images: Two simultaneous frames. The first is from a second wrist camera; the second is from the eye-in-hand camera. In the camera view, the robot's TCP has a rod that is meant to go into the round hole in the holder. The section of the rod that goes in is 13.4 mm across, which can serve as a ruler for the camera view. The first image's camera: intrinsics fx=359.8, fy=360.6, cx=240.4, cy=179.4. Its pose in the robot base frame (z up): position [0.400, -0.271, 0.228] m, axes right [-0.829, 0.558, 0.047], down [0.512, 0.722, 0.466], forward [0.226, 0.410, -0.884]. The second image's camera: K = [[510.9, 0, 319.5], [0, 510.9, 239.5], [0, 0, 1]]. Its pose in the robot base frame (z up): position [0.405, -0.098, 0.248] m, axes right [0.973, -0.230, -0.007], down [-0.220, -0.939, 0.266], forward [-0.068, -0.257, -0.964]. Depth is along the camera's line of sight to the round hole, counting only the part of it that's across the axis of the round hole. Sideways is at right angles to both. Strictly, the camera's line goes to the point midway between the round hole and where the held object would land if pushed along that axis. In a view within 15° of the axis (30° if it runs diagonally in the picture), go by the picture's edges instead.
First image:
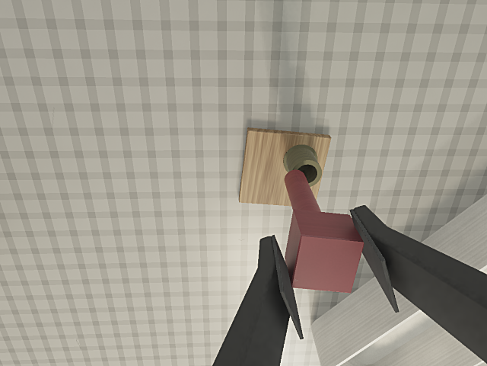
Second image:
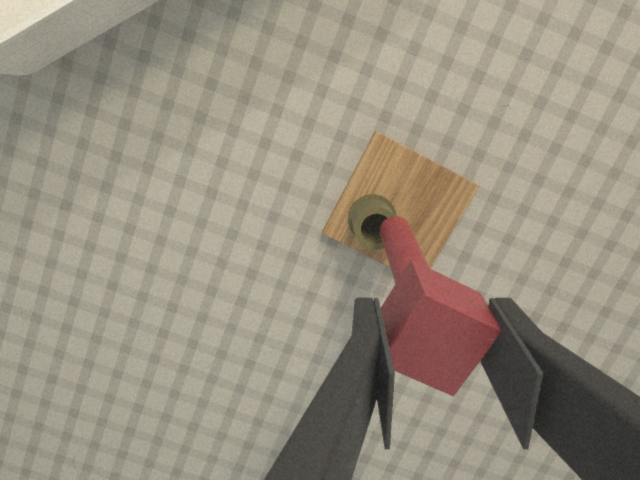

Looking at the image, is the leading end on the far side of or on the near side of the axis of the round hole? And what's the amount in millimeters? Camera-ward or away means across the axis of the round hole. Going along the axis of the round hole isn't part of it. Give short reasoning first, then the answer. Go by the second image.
The second image: leading end at (395, 230), round hole at (376, 228)
The first image: leading end at (294, 179), round hole at (306, 174)
Let g be the gap along the axis, d the offset away from the second image's camera, and s the offset to the right in the second image
s ≈ 7.1 mm
In the second image it looks 3.8 mm out along the axis: 0.26 g + 0.96 d - 0.06 s = 3.8
In the first image it looks 0.1 mm out along the axis: 0.5 g - 0.81 d + 0.31 s = 0.1
Solving: g = 2.0 mm, d = 3.9 mm
Answer: 3.9 mm to the far side
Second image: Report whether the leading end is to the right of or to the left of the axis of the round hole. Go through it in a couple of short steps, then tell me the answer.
Leading end at (395, 230), round hole at (376, 228)
Gap along the axis ≈ 2.1 mm
Pushed straight in, it lands at (394, 229)
Its miss has a component of 16.2 px right
Scale that way ≈ 2.27 px/mm
Offset = 16.2 / 2.27 = 7.1 mm
Answer: right
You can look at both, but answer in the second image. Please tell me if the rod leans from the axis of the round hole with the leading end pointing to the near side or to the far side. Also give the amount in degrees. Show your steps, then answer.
Leading end at (395, 230)
50 mm back along its center line: (414, 281)
If it were straight, that would be at (414, 266)
The difference has a component of 14.0 px to the far side
At about 2.7 px/mm, that's 14.0 / 2.7 = 5.2 mm
Its tail end leans asin(5.2 / 50) = 6° that way, so its leading end points to the near side
Answer: 6° to the near side
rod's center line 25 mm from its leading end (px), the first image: (301, 196)
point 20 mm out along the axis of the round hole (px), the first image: (313, 189)
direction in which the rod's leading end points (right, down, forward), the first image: [0.00, -0.37, 0.93]
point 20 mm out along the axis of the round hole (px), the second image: (381, 240)
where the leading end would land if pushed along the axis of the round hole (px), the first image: (294, 178)
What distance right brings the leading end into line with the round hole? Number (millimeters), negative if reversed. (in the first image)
+8.1
